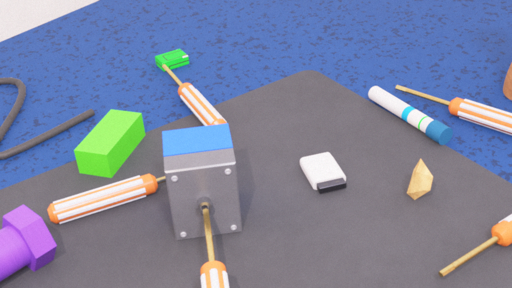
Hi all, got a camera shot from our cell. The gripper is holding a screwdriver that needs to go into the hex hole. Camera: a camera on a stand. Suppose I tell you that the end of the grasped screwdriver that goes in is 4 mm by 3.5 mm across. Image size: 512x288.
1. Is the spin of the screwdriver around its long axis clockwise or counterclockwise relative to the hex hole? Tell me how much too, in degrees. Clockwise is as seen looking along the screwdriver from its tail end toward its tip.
Can't tell exactly from this view: probably between 31 degrees clockwise and 16 degrees counterclockwise. I'd look again from closer, or from another side.
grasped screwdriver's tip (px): (205, 210)
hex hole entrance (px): (204, 208)
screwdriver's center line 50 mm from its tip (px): (212, 265)
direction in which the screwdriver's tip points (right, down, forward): [-0.14, -0.55, 0.82]
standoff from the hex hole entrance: 1.5 mm
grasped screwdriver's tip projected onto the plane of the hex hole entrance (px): (205, 209)
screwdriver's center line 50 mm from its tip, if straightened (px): (212, 265)
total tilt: 0 degrees
